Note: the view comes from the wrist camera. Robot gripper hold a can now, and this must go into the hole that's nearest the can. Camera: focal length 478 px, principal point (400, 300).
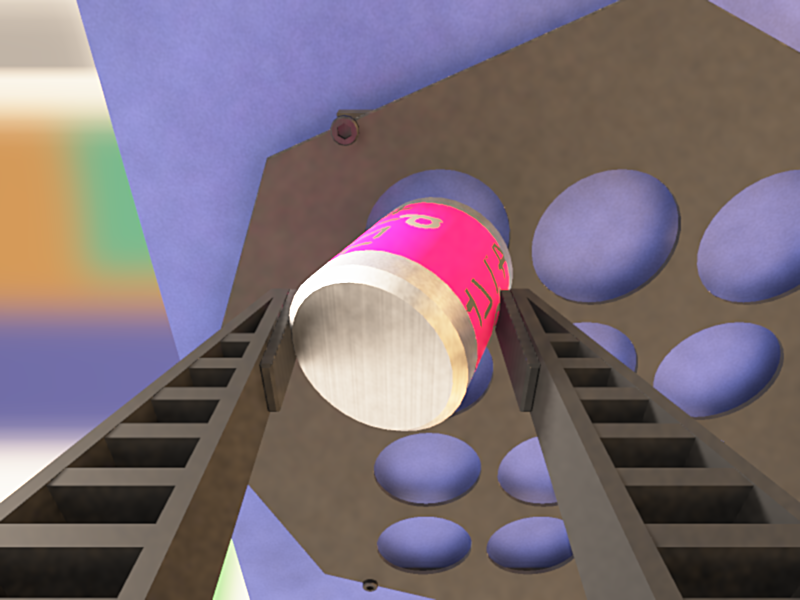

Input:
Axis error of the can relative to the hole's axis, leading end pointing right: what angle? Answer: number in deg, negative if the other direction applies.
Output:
22
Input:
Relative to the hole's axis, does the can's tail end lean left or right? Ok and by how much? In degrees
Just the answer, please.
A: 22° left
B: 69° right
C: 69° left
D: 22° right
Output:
A
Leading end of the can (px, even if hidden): (441, 265)
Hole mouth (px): (437, 242)
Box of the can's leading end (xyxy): [384, 203, 505, 319]
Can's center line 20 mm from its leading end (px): (411, 304)
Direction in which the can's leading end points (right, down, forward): [0.39, -0.47, 0.79]
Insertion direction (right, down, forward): [0.00, -0.50, 0.86]
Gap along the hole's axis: 14 mm
